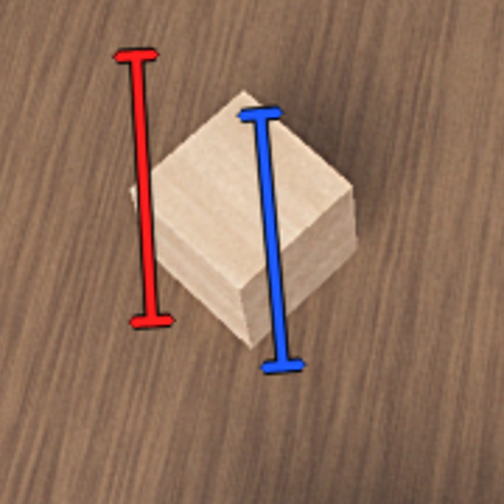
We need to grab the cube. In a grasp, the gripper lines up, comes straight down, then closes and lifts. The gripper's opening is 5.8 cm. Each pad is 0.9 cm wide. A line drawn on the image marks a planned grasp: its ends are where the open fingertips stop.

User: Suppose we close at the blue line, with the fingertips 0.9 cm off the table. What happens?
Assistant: It's held firmly, and lifts cleanly.
